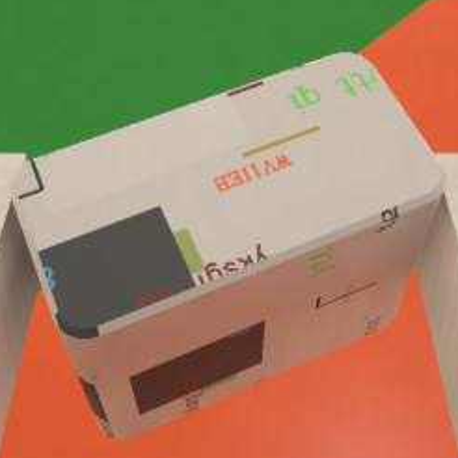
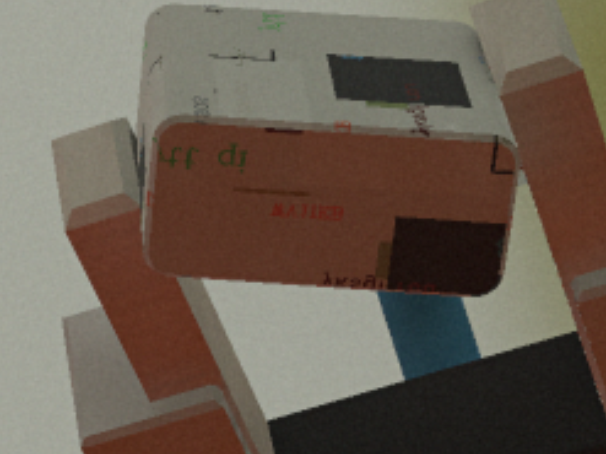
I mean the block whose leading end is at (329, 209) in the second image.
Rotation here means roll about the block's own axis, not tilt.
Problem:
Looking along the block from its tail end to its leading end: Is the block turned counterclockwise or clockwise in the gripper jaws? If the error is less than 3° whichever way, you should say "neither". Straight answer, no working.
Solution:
counterclockwise

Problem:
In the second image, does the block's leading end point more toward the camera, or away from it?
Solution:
toward

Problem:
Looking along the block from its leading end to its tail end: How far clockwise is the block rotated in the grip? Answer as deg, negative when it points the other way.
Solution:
+23.8

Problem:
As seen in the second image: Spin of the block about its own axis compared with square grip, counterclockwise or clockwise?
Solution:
clockwise
